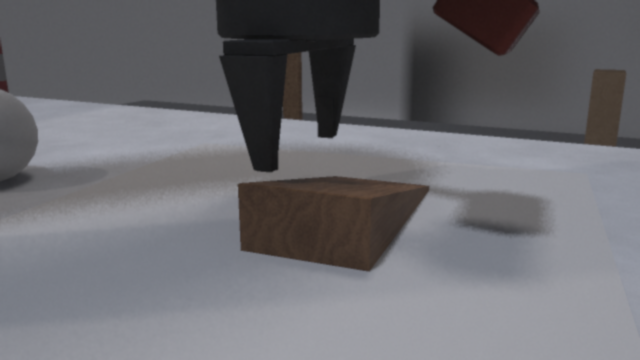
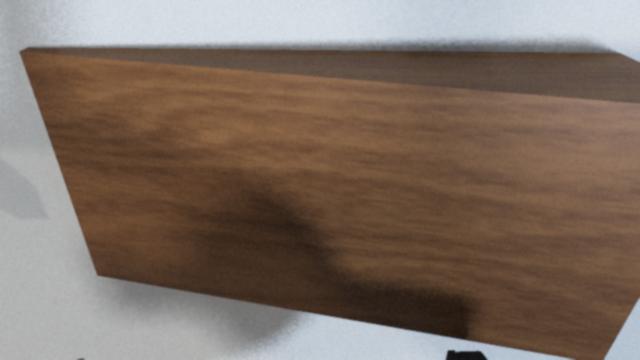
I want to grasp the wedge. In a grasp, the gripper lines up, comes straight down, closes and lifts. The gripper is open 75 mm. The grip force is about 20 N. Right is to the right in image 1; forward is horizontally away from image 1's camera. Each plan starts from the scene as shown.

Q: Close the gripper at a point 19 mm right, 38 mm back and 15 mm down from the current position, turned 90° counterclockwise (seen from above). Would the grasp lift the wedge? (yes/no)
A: yes

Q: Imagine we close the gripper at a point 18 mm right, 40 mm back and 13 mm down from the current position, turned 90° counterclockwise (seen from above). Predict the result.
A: It's held firmly, and lifts cleanly.

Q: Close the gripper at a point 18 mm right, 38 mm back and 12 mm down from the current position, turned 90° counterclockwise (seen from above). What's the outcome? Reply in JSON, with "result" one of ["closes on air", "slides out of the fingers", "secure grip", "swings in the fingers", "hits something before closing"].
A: {"result": "secure grip"}
